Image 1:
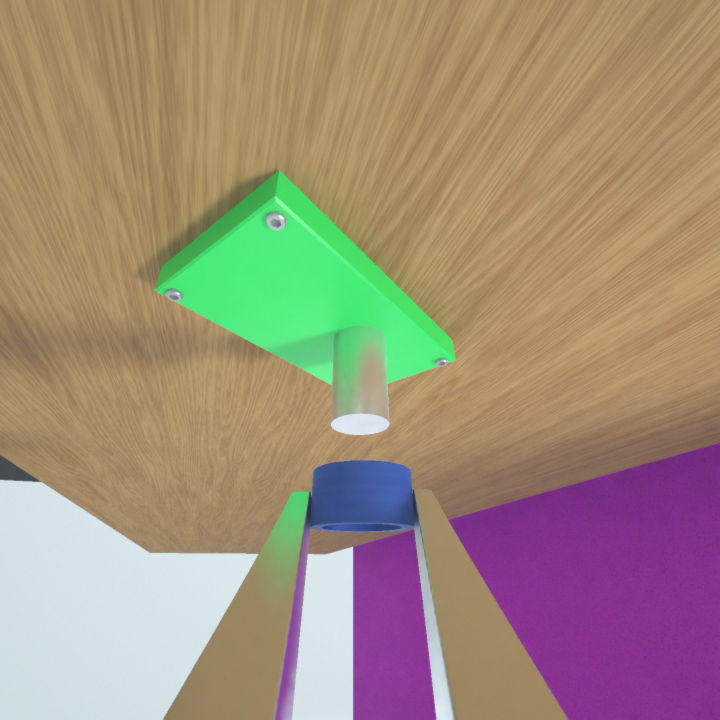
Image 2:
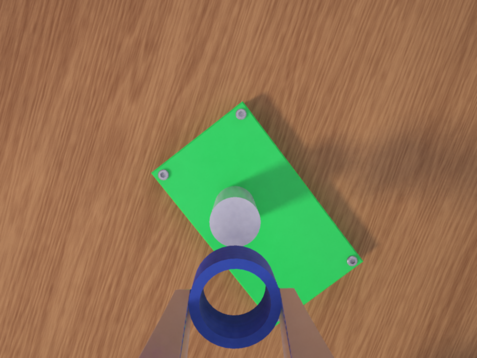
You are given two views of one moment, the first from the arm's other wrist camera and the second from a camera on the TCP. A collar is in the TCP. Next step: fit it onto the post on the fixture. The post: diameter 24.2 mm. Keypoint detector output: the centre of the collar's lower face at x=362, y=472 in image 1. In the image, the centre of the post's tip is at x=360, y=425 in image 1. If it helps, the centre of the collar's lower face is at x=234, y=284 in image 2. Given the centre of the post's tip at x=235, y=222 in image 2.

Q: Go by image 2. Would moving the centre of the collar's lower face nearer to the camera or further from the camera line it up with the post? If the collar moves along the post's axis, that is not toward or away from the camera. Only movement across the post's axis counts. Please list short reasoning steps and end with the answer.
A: Image 2: leading end at x=234, y=284, post at x=235, y=222
Image 1: leading end at x=362, y=472, post at x=360, y=425
Let g be the gap along the axis, d the offset away from image 2's camera, and s the offset to the right in image 2
s ≈ -0.6 mm
In image 2 it looks 25.1 mm out along the axis: 0.23 g + 0.97 d + 0.01 s = 25.1
In image 1 it looks 15.7 mm out along the axis: 0.93 g - 0.36 d = 15.7
Solving: g = 24.6 mm, d = 20.0 mm
Final answer: nearer
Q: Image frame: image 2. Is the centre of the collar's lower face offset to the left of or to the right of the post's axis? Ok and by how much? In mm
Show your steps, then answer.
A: Leading end at x=234, y=284, post at x=235, y=222
Gap along the axis ≈ 24.4 mm
Pushed straight on, it lands at x=234, y=263
Its miss has a component of 1.3 px to the left
Scale that way ≈ 2.1 px/mm
Offset = 1.3 / 2.1 = 0.6 mm
Final answer: left, 0.6 mm
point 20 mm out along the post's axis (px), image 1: x=360, y=473
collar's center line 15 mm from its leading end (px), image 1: x=362, y=520
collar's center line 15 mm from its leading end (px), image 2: x=235, y=301
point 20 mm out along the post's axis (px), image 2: x=235, y=233
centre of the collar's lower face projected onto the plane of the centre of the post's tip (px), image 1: x=361, y=405
